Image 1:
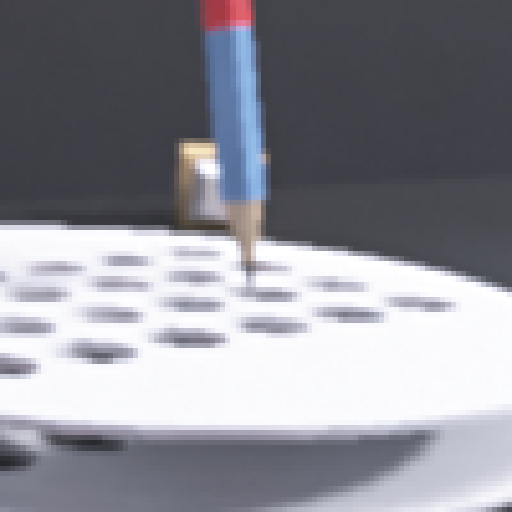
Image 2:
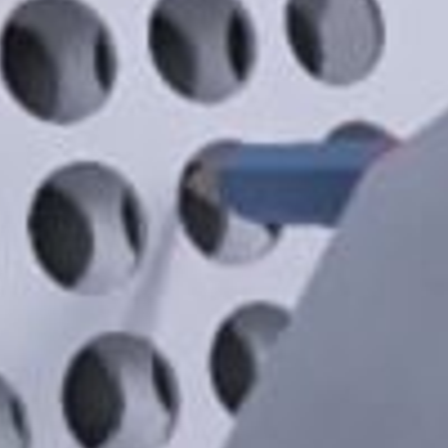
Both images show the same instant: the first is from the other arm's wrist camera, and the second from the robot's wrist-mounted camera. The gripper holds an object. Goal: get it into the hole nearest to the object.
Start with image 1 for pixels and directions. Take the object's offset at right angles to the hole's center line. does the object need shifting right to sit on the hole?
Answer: yes
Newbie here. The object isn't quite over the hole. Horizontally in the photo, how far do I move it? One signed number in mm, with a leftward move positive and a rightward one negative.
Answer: -2.3 mm
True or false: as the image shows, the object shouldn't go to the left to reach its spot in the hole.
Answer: True
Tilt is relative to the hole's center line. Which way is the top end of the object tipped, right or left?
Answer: It's tipped left.
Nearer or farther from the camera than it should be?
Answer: farther
